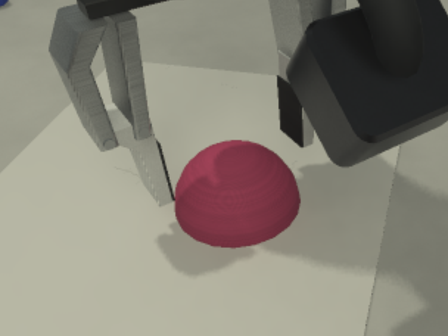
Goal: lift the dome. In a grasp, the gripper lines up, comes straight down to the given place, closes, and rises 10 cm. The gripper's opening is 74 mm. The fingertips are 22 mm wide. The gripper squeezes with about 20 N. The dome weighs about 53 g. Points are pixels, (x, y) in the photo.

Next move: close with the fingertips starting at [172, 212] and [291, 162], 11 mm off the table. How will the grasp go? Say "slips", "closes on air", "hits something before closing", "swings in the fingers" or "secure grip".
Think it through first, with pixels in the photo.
Way in: clear.
The fingers overlap it by 24 mm from their tips.
Width at the pads: 65 mm
Once gripped, the pads press on it about 20° from head-on.
Weight: about 53 g
Center of mass: [235, 185], 1 mm horizontally from the middle of where it's gripped
The pads can hold that.
Answer: secure grip
